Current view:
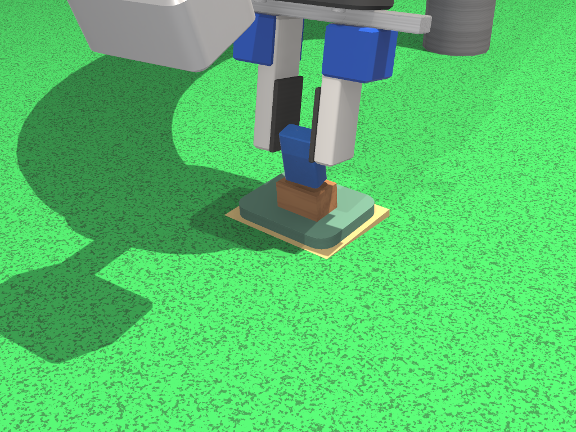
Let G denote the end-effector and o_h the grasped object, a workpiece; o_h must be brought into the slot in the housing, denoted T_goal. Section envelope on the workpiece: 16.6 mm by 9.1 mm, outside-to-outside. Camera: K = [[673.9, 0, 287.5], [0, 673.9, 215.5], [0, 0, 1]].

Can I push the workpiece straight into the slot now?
No. Tilt the workpiece's back end 4° right and 7° farther from the camera, pivoting on its leading end. Twist it 6° clockwise, as seen from its back end. Then guide it straight in.
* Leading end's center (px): (306, 179)
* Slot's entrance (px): (306, 182)
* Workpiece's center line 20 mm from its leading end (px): (301, 139)
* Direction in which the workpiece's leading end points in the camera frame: [0.12, 0.76, 0.64]
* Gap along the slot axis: 1.8 mm
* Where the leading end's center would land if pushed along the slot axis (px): (306, 182)
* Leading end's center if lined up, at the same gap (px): (306, 178)
